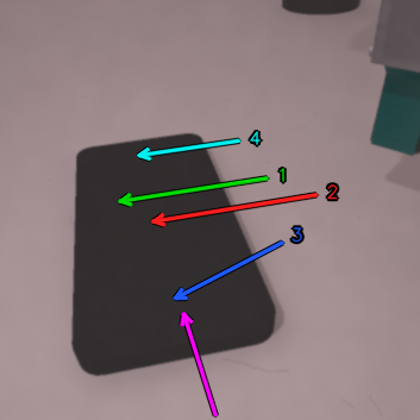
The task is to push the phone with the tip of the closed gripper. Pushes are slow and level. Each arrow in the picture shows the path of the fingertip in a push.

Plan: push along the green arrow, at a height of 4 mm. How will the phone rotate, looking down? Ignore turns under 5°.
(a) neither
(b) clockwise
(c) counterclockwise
c
